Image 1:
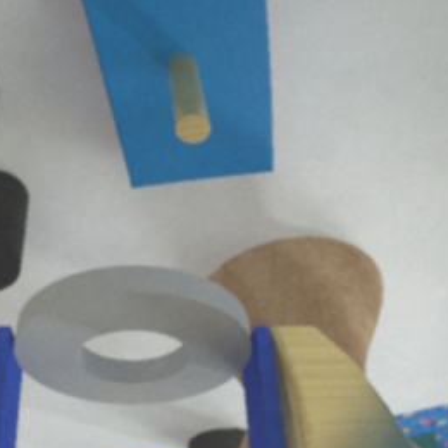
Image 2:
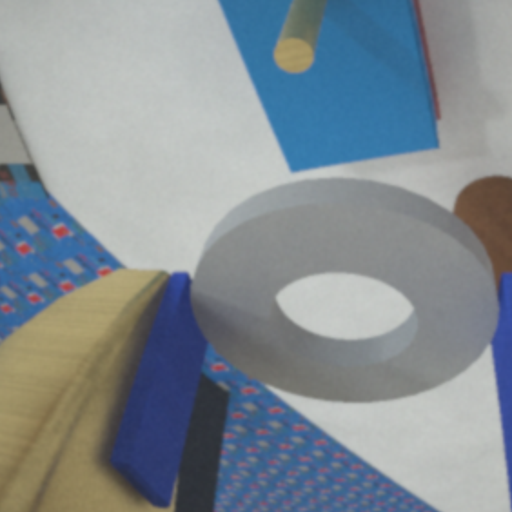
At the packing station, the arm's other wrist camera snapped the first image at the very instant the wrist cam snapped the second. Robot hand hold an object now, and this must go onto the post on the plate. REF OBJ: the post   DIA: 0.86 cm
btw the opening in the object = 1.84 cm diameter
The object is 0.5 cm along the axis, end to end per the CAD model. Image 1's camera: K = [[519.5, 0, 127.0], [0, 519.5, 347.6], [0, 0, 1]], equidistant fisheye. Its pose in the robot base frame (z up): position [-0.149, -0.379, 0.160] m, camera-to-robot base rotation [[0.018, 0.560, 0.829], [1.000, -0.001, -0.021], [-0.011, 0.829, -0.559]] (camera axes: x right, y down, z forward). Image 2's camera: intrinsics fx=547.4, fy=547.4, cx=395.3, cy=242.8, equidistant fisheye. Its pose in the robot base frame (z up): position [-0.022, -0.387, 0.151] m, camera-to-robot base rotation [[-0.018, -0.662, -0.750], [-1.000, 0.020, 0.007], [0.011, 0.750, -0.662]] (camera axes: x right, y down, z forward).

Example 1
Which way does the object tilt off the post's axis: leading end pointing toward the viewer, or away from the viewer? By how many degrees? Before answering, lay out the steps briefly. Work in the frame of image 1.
If it were straight, the object would be seen about 54° from end-on
It's seen about 60° from end-on
Its rear end leans 60 - 54 = 6° away from the viewer, so its leading end points toward the viewer
Answer: Toward, 6°
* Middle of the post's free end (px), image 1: (193, 129)
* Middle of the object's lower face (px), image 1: (132, 334)
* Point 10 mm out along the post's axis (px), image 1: (196, 150)
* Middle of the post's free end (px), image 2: (293, 55)
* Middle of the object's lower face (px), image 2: (345, 296)
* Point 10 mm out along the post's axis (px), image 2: (287, 79)
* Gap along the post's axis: 63.3 mm
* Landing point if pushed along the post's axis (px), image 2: (362, 52)
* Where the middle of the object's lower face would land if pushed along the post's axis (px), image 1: (133, 128)
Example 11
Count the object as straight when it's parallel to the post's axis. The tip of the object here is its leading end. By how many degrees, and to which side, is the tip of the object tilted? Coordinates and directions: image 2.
2° to the right
